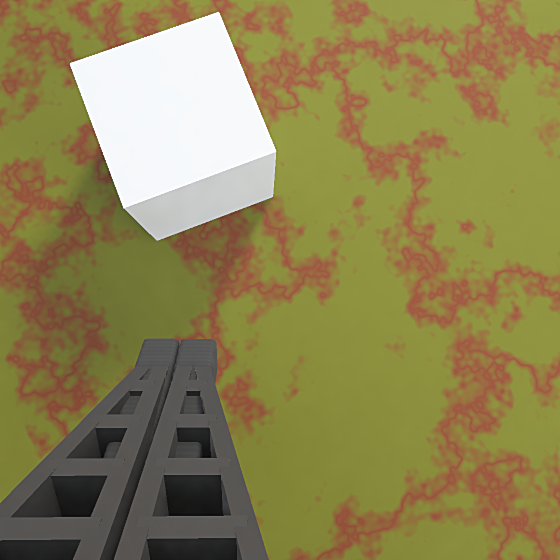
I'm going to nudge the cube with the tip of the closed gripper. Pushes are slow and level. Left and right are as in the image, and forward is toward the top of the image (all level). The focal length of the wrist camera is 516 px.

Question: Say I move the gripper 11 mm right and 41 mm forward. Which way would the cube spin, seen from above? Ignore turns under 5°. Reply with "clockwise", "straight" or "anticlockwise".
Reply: anticlockwise

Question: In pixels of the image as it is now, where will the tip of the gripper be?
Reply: [241, 147]

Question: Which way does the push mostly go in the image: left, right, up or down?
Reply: up
